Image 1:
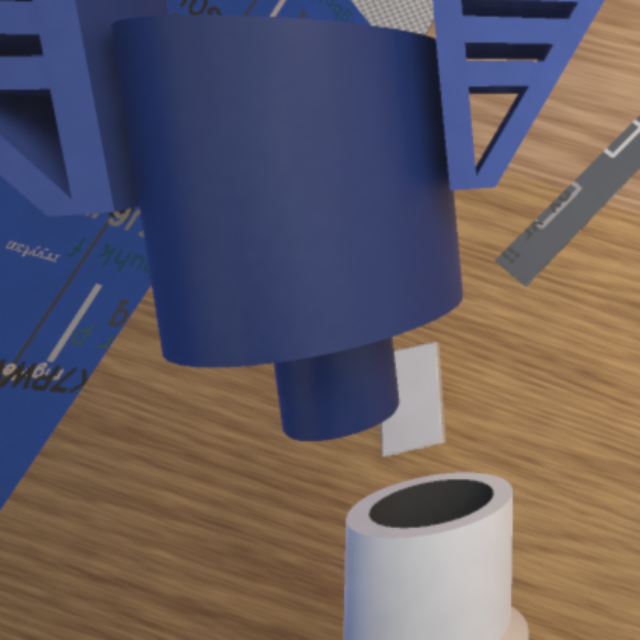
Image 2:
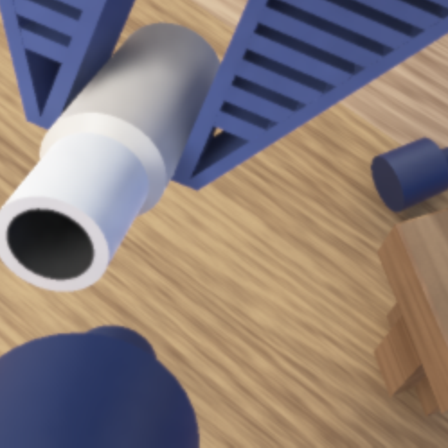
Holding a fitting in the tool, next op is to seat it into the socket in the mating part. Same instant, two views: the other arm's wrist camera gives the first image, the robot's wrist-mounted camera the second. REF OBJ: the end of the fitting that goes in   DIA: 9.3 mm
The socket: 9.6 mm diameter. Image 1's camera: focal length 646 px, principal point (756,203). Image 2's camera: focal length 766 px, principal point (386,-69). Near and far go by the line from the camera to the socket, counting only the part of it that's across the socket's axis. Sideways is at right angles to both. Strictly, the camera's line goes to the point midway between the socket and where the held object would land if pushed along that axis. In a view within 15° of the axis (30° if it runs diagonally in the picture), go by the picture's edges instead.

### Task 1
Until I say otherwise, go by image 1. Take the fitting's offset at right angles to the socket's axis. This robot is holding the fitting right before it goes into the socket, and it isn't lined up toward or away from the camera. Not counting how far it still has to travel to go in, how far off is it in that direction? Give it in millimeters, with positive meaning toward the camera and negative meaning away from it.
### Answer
-10.2 mm
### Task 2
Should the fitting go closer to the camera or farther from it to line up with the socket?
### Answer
Closer
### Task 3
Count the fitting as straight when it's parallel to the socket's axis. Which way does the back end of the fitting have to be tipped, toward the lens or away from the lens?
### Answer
Away from the lens
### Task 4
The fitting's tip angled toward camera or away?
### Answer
away
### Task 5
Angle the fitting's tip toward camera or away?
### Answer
toward
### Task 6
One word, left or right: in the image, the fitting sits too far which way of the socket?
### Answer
left
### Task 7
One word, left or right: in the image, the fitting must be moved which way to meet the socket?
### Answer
right
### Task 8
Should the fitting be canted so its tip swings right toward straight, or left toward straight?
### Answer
Left
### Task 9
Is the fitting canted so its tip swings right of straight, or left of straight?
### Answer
Right
